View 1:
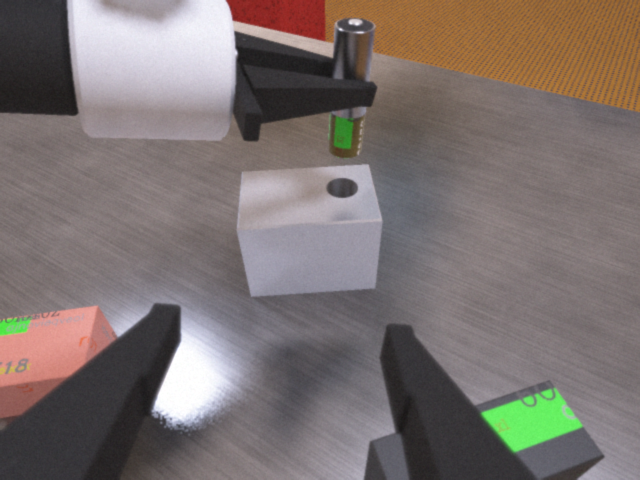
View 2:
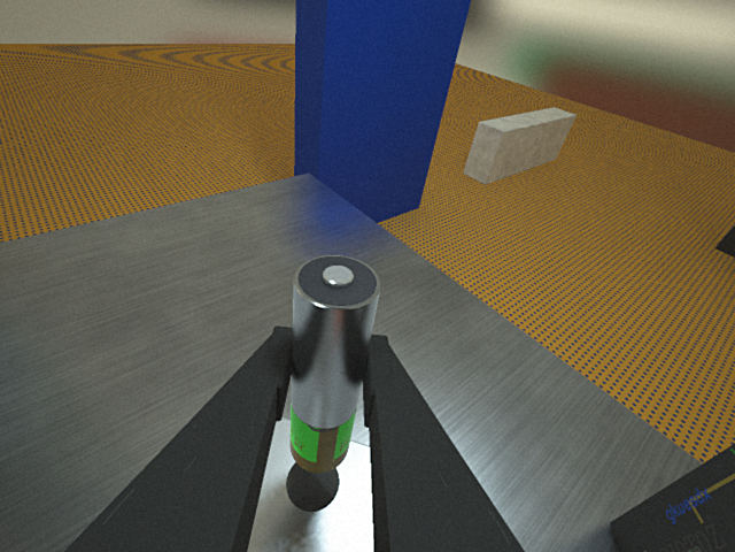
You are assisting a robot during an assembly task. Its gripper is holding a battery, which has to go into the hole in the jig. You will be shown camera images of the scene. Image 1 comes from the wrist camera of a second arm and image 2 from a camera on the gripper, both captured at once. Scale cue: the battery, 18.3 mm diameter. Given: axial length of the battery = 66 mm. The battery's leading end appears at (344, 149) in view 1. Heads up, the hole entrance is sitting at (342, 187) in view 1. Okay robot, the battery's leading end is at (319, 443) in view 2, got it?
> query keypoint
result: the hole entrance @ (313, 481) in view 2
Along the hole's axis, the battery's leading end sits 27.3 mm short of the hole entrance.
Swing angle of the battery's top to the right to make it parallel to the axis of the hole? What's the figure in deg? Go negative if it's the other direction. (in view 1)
-3

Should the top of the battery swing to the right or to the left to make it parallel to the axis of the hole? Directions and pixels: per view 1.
Left

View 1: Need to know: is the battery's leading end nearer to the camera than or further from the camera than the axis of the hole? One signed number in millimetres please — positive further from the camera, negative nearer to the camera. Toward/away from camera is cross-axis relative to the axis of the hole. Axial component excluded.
-0.6

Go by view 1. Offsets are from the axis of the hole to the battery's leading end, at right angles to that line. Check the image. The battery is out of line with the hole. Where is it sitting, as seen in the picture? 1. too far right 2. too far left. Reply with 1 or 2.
1

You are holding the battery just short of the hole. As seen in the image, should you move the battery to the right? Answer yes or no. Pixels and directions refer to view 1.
No
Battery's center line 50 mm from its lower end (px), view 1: (352, 58)
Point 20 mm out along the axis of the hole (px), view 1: (342, 159)
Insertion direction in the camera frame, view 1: [0.02, 0.70, 0.71]
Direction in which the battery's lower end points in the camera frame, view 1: [-0.03, 0.71, 0.70]
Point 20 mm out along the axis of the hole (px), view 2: (315, 456)
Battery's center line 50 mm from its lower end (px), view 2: (332, 329)
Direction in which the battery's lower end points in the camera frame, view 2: [-0.12, 0.80, 0.58]
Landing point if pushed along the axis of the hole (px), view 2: (315, 479)
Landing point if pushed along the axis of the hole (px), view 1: (343, 188)
